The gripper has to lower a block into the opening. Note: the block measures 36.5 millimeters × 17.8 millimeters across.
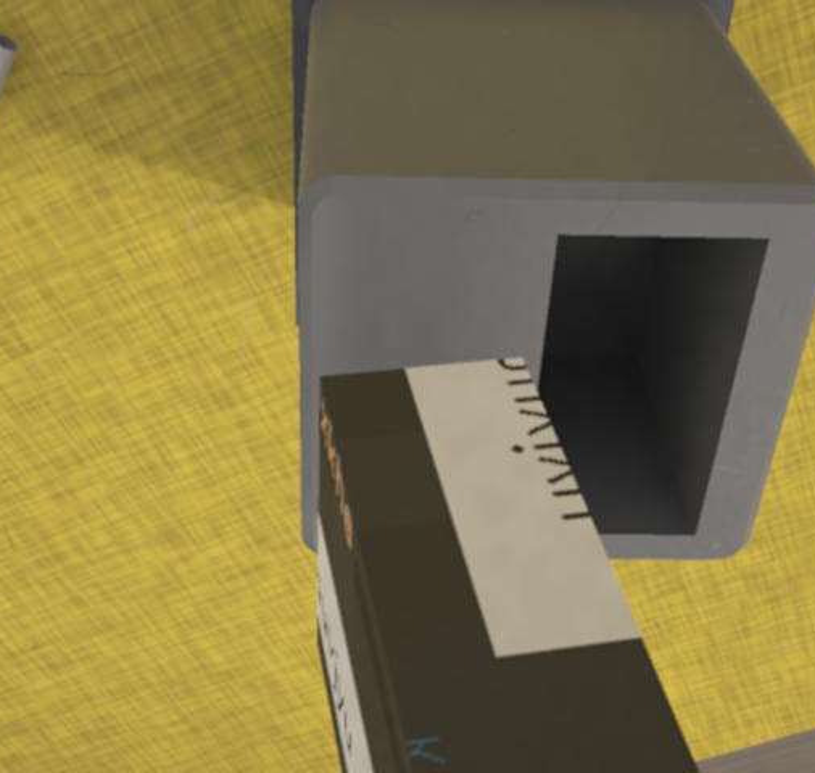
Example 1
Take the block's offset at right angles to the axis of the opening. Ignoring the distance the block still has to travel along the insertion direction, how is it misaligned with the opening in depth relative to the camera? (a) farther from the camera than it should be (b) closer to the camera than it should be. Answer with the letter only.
b
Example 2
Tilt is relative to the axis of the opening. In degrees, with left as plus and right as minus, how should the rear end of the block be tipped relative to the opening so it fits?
+8°
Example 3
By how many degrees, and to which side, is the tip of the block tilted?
8° to the left
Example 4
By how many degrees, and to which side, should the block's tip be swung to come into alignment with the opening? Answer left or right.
8 degrees, right
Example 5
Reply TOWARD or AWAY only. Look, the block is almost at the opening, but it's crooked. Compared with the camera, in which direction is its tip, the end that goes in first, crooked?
TOWARD
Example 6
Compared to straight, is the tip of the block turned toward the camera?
Yes
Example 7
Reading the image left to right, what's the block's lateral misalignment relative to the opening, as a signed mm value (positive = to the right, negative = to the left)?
-24.2 mm
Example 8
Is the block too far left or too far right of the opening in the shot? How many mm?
Left, 24.2 mm
